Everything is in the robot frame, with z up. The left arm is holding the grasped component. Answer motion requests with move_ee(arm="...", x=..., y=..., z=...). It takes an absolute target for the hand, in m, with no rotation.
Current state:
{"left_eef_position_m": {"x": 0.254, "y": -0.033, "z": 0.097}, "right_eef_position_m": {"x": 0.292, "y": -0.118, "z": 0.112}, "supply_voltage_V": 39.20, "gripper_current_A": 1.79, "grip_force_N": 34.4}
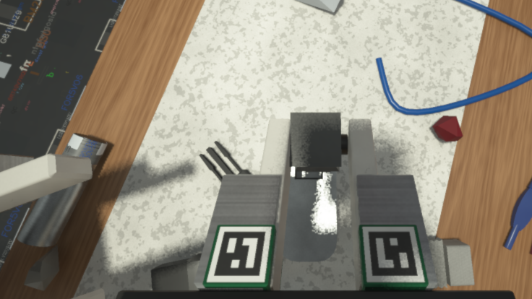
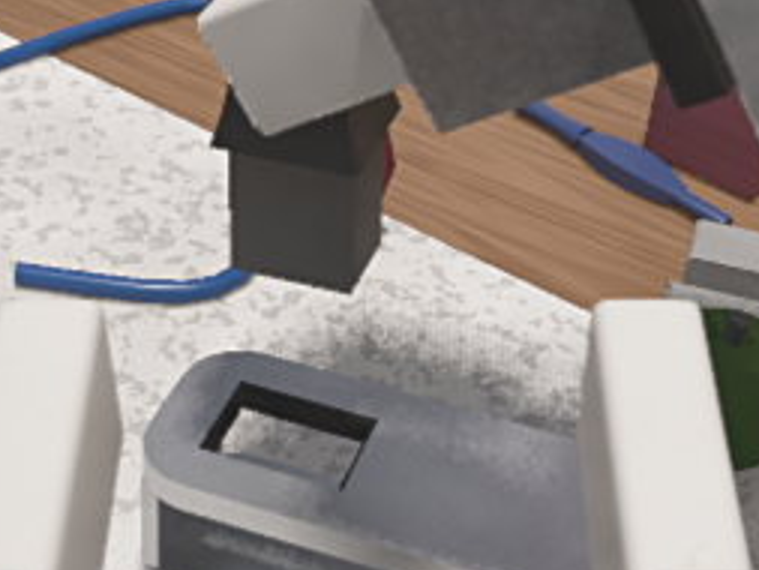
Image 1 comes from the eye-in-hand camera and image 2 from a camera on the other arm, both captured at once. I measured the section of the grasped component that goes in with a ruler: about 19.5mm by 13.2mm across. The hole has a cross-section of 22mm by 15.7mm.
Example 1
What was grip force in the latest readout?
34.4 N
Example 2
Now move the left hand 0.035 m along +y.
move_ee(arm="left", x=0.254, y=0.002, z=0.097)
